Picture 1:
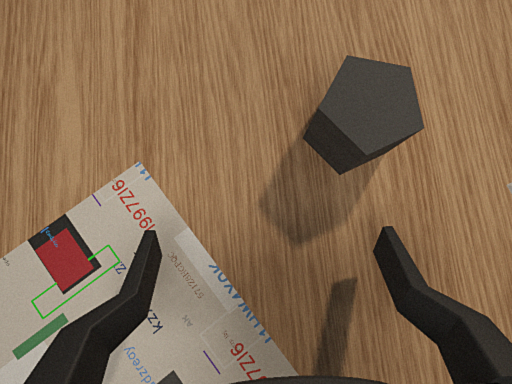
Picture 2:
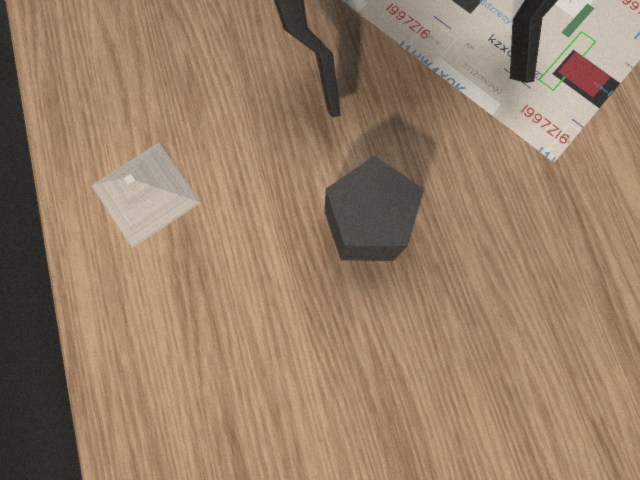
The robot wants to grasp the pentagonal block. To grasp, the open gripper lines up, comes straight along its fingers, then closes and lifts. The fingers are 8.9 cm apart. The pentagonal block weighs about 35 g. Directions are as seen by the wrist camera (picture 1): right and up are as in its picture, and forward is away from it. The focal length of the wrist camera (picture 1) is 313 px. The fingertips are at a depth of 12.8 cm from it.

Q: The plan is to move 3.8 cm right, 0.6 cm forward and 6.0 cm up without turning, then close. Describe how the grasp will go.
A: It's held firmly, and lifts cleanly.

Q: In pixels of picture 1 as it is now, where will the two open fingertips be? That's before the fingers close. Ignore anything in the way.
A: (253, 99) and (459, 99)
